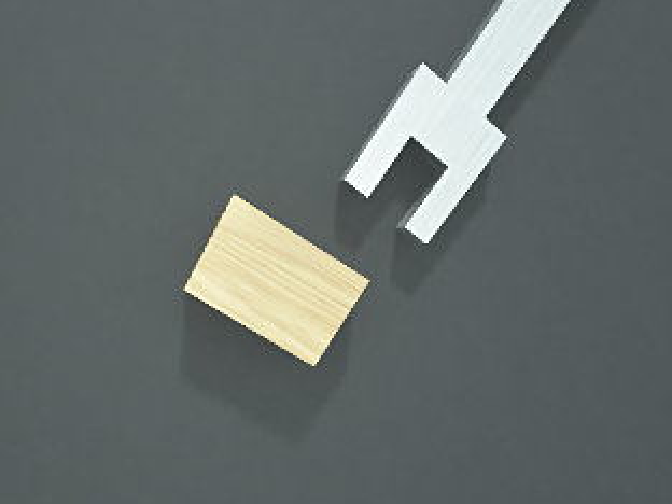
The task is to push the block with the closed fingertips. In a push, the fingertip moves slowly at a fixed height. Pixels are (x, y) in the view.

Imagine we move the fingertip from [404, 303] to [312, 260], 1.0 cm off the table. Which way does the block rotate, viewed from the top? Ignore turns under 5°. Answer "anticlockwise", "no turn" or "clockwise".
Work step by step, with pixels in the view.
In the view, it goes mostly left.
The center of mass is at [273, 283].
The push's line passes above the center of mass.
Pushing left, above the center of mass, turns it counterclockwise.
Answer: anticlockwise
